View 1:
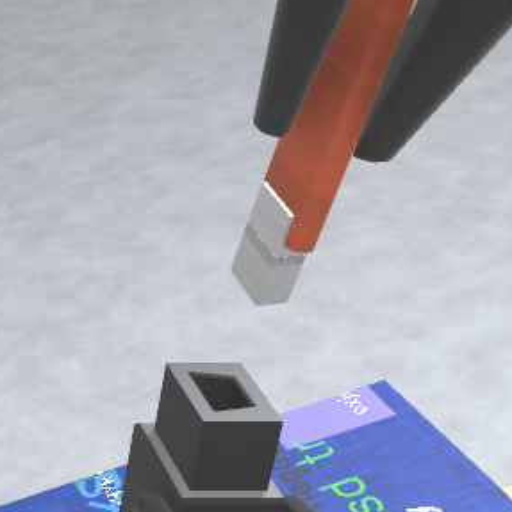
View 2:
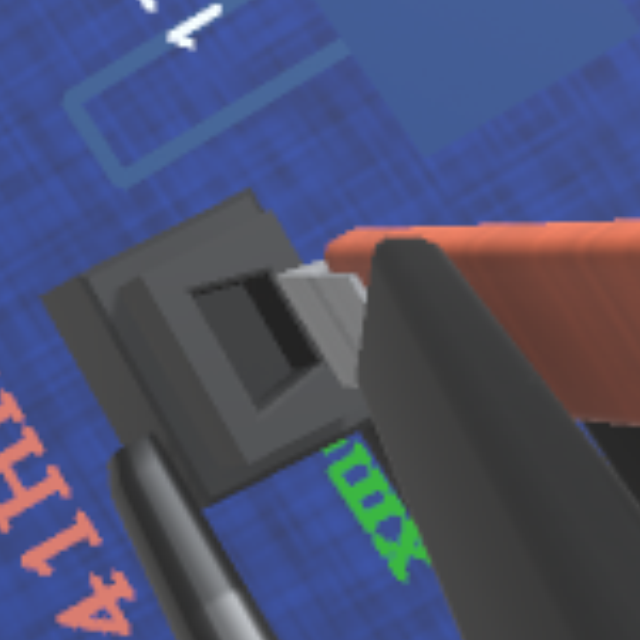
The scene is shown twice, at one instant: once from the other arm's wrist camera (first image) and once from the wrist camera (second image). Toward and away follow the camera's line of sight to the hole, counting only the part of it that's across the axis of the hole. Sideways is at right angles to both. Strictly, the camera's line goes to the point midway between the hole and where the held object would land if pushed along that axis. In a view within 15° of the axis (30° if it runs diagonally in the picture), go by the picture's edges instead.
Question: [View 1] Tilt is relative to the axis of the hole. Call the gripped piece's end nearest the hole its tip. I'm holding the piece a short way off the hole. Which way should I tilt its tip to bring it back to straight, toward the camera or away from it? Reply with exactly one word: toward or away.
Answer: toward
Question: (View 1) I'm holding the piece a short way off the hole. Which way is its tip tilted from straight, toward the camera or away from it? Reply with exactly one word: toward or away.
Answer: away
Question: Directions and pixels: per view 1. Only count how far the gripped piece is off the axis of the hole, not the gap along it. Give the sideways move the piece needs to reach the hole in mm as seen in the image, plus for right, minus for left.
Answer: -1.3 mm
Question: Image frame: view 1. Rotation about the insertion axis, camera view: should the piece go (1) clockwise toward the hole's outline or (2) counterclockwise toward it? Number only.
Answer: 1
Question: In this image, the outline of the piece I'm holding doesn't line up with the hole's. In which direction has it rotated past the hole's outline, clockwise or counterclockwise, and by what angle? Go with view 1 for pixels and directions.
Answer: Counterclockwise, 3.3°.
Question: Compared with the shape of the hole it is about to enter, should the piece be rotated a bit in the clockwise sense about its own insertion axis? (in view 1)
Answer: Yes
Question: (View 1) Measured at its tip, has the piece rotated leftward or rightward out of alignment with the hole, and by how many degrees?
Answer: Leftward, 7.3°
